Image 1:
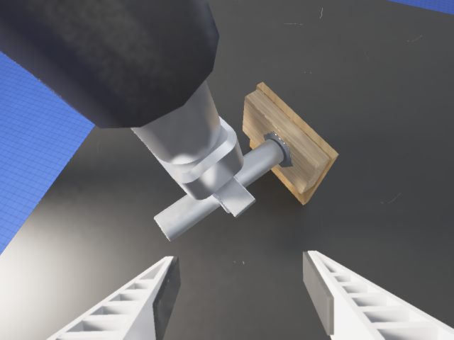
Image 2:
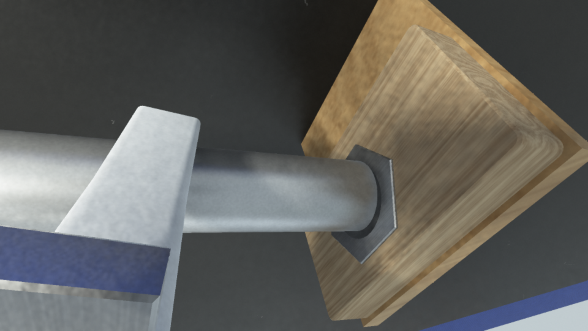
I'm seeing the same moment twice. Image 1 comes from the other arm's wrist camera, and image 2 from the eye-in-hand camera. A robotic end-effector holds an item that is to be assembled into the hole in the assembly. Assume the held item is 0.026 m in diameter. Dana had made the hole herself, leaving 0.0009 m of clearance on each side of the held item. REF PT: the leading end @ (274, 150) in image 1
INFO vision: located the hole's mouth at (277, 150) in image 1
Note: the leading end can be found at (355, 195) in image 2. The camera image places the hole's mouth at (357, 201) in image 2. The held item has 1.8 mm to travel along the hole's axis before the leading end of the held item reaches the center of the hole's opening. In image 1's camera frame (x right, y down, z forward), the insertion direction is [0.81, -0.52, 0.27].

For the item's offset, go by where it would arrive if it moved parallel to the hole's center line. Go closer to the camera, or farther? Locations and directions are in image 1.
Closer.

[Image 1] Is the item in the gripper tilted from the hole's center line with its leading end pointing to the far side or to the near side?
far side

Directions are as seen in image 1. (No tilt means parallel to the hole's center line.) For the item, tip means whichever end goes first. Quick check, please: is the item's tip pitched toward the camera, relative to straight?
No

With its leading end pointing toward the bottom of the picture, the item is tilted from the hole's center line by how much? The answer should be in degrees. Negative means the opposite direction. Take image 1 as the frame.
-1

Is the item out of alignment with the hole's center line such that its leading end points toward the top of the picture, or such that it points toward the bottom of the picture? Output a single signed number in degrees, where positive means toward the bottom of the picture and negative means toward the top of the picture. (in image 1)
-1
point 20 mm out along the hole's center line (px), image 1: (262, 160)
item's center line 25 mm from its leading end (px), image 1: (255, 163)
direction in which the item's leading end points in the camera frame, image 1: [0.79, -0.54, 0.31]
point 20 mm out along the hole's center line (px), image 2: (310, 197)
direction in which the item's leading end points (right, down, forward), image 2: [0.91, 0.07, 0.41]
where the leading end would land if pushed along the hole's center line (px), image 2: (359, 196)
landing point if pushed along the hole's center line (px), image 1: (275, 149)
